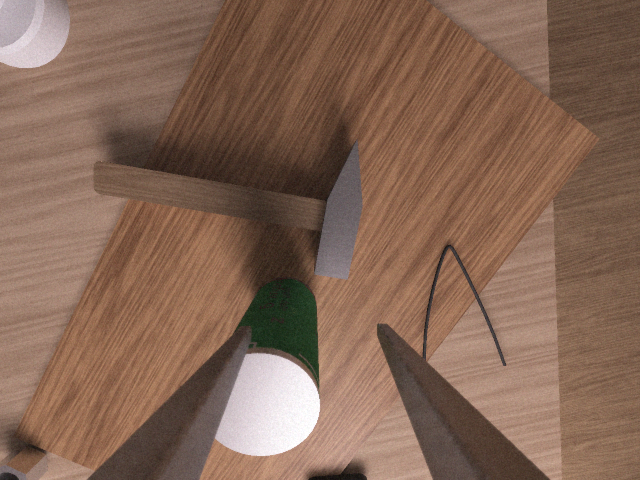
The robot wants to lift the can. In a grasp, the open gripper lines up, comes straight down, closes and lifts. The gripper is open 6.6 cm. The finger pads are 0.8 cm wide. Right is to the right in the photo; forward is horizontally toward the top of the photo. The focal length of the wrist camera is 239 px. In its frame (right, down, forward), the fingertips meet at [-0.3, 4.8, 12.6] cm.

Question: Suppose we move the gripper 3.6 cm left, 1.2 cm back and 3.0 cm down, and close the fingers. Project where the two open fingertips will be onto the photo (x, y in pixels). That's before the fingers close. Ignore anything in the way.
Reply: [208, 324] and [310, 322]

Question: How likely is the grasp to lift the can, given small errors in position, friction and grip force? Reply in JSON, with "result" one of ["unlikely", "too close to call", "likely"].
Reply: {"result": "unlikely"}

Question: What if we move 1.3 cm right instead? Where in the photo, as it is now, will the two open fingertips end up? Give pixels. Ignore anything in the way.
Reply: [276, 331] and [401, 328]

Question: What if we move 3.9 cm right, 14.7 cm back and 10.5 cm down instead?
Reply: [320, 402] and [381, 400]
